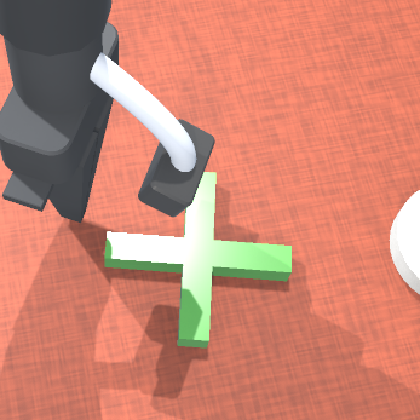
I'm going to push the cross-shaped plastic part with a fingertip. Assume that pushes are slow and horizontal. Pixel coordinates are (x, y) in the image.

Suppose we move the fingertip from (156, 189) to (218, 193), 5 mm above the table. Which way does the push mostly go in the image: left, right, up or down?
right

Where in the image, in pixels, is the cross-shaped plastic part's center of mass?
(197, 256)

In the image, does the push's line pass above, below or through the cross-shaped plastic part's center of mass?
Above it

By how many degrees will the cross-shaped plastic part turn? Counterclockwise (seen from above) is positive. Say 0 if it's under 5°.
-24
